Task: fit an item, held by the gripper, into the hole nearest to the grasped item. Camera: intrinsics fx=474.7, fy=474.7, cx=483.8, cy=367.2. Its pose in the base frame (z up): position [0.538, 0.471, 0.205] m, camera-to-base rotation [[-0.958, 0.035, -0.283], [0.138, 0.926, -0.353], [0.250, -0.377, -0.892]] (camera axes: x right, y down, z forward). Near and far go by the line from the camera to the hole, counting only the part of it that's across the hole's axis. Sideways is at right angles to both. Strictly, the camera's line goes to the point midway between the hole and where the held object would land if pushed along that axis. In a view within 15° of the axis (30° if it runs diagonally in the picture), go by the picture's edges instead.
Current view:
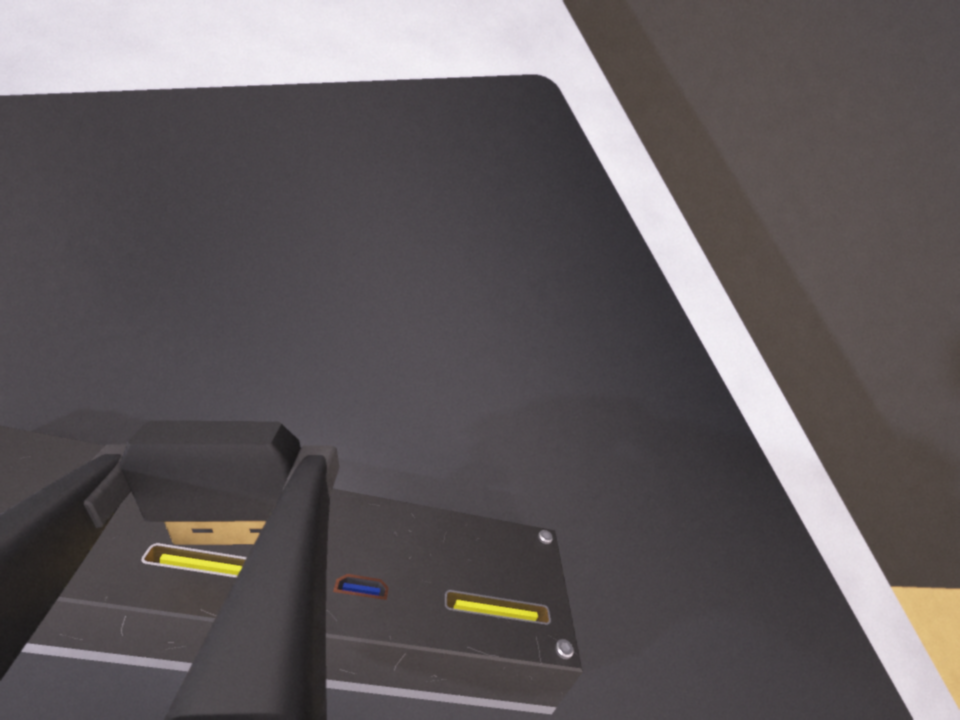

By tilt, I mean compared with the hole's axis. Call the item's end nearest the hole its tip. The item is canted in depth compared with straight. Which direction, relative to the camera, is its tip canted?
Toward the camera
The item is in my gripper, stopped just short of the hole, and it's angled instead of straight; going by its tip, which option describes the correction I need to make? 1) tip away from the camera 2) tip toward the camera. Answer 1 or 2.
1
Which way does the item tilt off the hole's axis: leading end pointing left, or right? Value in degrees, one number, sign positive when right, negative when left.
+13
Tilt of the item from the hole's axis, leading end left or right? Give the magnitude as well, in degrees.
Right, 13 degrees
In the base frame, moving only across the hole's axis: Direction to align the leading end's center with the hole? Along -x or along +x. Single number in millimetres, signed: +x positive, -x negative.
+7.1
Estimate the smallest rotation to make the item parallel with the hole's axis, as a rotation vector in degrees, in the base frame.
[-4, -11, -8]
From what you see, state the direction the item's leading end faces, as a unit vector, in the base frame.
[-0.07, 0.62, -0.78]
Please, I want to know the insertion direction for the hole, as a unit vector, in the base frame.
[0.17, 0.56, -0.81]
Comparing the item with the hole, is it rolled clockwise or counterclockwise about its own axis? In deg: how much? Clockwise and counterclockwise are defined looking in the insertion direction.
Counterclockwise, 1 degree
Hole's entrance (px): [211, 562]
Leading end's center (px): [239, 537]
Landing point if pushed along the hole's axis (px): [237, 567]
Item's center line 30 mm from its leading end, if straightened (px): [244, 458]
